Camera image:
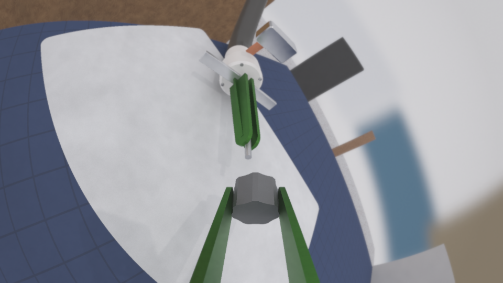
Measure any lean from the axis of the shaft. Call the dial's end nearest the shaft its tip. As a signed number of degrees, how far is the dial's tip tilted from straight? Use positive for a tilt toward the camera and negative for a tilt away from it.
-8°

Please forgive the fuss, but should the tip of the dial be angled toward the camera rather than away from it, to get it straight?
Yes

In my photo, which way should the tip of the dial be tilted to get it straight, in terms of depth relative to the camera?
Toward the camera

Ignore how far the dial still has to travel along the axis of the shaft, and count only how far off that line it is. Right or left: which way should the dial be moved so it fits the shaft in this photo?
left

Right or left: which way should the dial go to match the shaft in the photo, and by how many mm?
Left, 4.9 mm

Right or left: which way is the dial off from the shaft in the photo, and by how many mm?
Right, 4.9 mm
